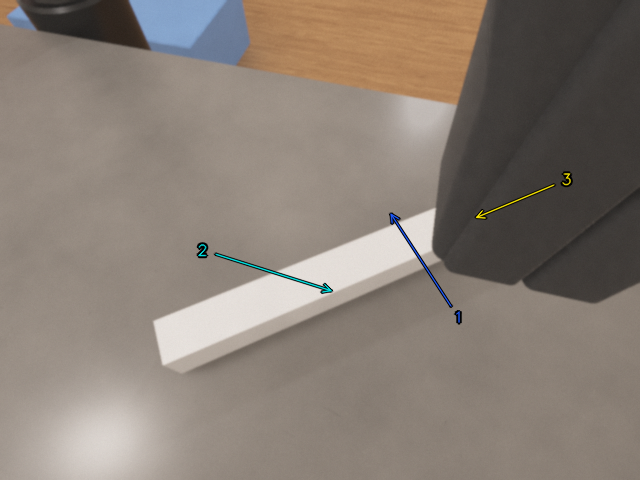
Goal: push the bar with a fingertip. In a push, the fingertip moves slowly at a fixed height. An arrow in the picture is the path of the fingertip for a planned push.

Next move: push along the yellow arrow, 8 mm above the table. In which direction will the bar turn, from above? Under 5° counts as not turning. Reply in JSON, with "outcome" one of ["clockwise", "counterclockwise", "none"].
{"outcome": "none"}
